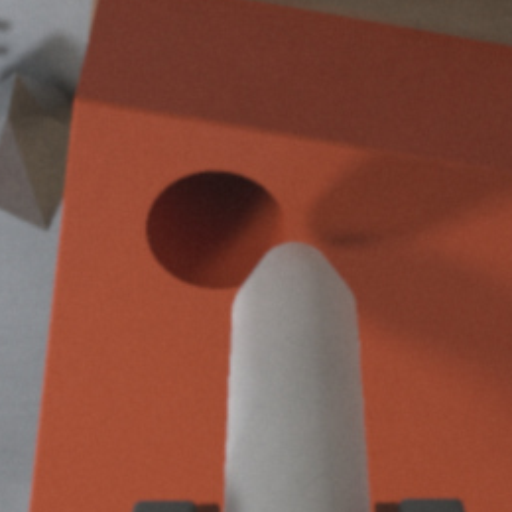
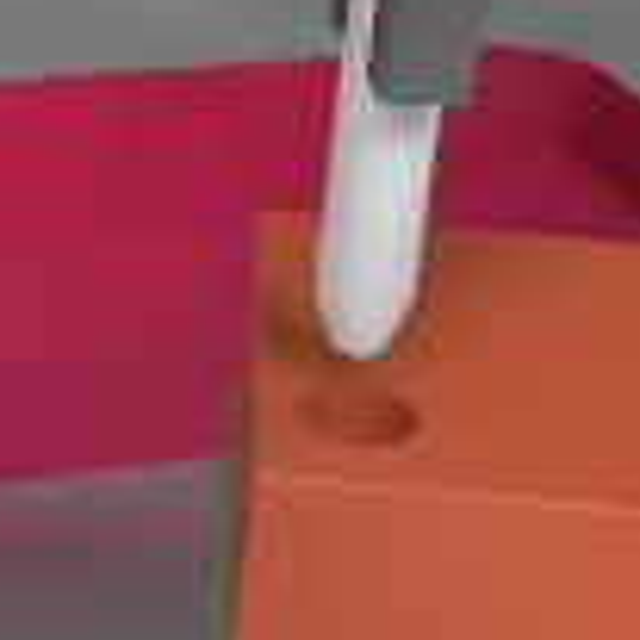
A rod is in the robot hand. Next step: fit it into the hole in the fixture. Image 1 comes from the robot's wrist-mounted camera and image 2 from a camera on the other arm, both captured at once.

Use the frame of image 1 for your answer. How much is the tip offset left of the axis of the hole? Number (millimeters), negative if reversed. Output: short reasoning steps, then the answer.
Tip at (294, 271), hole at (215, 232)
Gap along the axis ≈ 5.8 mm
Pushed straight in, it lands at (293, 239)
Its miss has a component of 77.9 px right
Scale that way ≈ 9.2 px/mm
Offset = 77.9 / 9.2 = 8.5 mm
Final answer: -8.5

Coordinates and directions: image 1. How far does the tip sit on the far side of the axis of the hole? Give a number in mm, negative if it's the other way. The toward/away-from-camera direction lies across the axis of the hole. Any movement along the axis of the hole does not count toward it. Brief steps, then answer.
Image 1: tip at (294, 271), hole at (215, 232)
Image 2: tip at (357, 342), hole at (358, 415)
Let g be the gap along the axis, d the offset away from image 1's camera, and s the offset to the right in image 1
s ≈ 8.5 mm
In image 1 it looks 3.6 mm out along the axis: 0.55 g + 0.83 d - 0.04 s = 3.6
In image 2 it looks 9.2 mm out along the axis: 0.87 g + 0.13 d + 0.48 s = 9.2
Solving: g = 5.7 mm, d = 0.9 mm
Final answer: 0.9

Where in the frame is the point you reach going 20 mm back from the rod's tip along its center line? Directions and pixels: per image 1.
(295, 393)

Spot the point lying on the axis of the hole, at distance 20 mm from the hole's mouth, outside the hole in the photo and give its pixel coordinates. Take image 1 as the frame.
(208, 346)

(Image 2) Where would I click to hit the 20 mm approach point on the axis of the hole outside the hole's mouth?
(377, 275)

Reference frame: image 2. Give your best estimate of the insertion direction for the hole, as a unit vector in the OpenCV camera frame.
[-0.09, 0.90, 0.42]

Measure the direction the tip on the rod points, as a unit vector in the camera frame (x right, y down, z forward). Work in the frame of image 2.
[-0.09, 0.90, 0.42]

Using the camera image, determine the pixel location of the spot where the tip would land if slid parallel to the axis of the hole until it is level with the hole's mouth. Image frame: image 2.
(352, 381)
